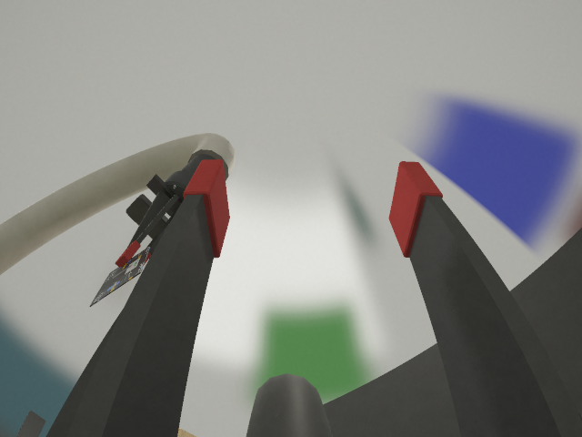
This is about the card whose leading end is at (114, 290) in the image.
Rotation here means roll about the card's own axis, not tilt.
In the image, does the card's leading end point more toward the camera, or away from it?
toward

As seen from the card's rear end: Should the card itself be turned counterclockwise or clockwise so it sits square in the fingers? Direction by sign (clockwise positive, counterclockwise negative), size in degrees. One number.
13.3
